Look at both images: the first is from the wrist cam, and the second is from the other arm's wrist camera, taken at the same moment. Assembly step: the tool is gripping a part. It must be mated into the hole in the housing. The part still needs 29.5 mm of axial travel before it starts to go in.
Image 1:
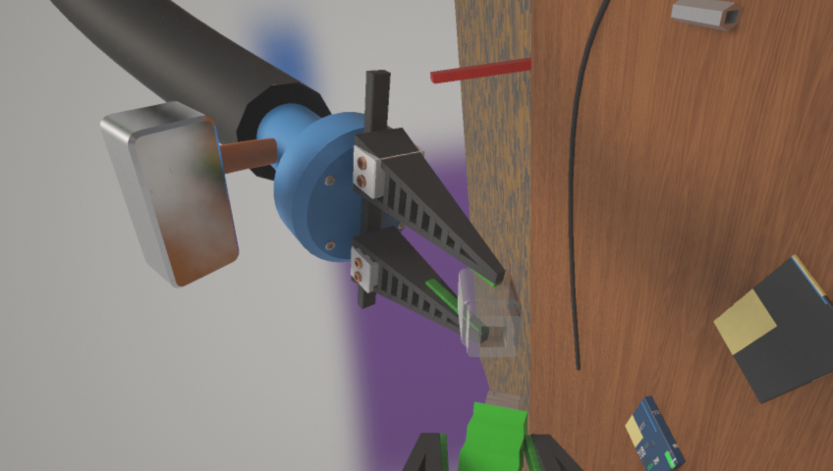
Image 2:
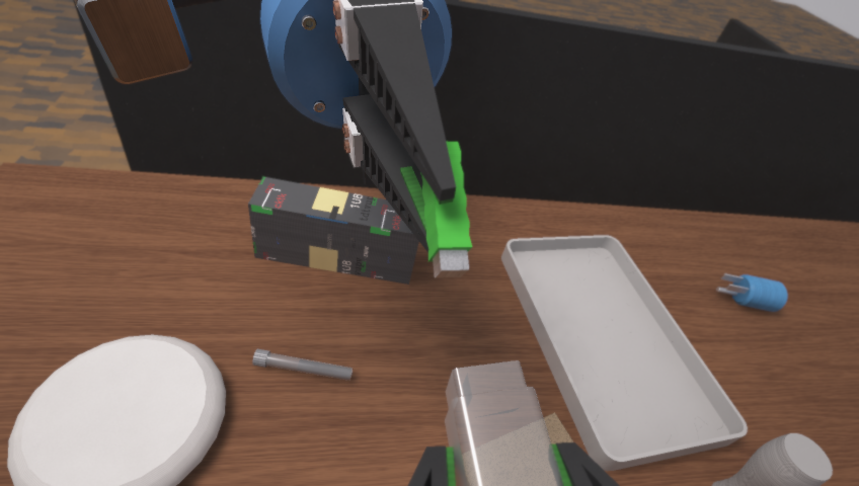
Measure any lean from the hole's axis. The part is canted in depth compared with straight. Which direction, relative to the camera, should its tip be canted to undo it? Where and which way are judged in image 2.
Toward the camera
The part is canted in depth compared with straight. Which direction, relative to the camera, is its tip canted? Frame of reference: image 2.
Away from the camera
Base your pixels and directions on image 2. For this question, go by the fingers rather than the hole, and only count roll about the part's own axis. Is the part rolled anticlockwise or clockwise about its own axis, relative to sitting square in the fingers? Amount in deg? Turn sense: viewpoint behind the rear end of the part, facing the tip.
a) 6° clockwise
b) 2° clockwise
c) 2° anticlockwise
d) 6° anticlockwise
d
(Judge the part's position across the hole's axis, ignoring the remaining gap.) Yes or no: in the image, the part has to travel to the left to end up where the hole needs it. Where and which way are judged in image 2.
No
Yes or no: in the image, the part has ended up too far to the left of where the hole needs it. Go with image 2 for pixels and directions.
Yes
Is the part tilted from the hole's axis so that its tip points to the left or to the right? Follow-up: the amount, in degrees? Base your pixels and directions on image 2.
Left, 7°
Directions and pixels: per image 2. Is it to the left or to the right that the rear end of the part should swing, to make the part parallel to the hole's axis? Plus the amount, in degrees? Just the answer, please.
Left, 7°
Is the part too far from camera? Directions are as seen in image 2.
No
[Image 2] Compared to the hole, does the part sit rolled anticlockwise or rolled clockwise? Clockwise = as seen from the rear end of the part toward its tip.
Anticlockwise
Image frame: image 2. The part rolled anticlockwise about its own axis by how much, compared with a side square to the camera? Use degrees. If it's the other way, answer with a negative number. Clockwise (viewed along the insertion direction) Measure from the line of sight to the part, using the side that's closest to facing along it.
17
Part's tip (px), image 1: (504, 403)
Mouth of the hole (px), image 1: (493, 337)
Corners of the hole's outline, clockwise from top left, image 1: (481, 326), (507, 326), (505, 347), (480, 347)
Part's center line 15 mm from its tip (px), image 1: (493, 453)
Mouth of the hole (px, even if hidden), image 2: (480, 377)
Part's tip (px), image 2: (451, 273)
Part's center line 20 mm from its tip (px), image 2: (444, 207)
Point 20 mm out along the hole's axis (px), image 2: (463, 305)
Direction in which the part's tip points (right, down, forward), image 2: [0.08, 0.94, -0.32]
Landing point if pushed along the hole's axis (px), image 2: (475, 376)
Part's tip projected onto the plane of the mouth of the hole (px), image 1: (489, 332)
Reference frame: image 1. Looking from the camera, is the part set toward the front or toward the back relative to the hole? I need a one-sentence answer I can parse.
It is set toward the front.
